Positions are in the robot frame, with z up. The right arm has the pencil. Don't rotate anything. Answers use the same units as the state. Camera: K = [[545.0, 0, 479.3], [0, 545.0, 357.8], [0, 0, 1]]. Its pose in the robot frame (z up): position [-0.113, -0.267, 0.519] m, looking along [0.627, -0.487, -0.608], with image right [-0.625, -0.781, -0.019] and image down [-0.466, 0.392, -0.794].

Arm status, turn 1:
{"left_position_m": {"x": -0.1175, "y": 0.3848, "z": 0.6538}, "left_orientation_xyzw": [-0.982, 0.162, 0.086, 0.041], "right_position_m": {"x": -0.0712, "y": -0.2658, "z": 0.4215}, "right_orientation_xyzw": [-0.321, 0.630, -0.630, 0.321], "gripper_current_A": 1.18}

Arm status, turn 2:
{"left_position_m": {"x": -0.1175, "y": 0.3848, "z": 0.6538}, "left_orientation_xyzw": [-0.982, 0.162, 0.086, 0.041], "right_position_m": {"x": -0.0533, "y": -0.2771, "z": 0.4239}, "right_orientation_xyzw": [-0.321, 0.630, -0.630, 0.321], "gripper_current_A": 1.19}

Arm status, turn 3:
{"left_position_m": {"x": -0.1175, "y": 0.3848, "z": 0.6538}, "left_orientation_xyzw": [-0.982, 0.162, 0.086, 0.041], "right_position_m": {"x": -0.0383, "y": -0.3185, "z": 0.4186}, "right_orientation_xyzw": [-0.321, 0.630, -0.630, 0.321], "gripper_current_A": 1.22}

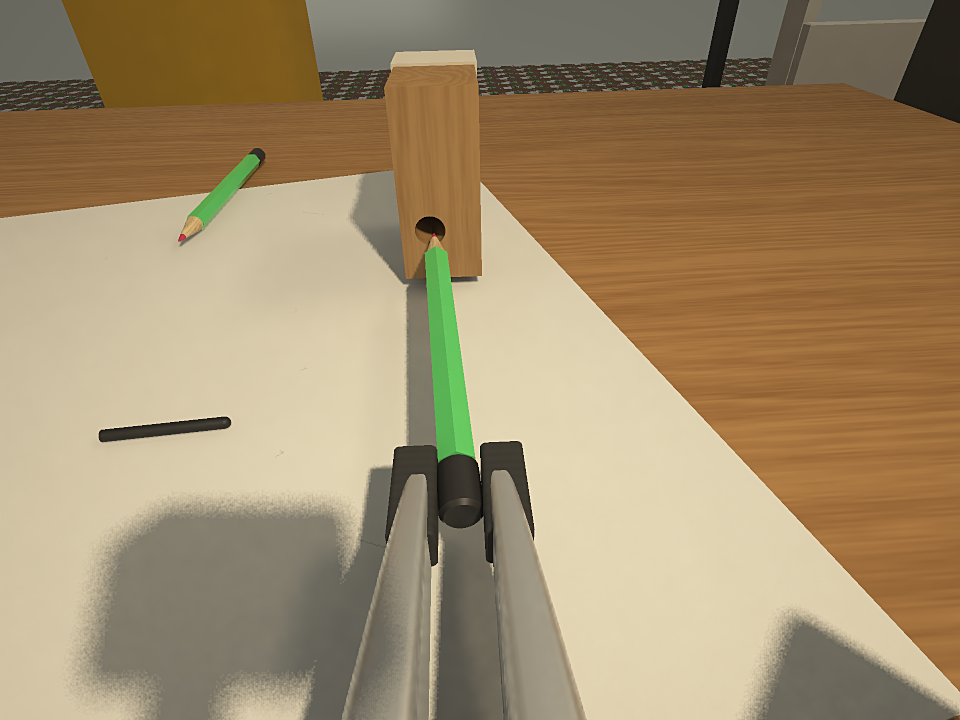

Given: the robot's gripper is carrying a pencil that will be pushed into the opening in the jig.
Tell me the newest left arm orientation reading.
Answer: [-0.982, 0.162, 0.086, 0.041]
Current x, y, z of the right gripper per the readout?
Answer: {"x": -0.0383, "y": -0.3185, "z": 0.4186}
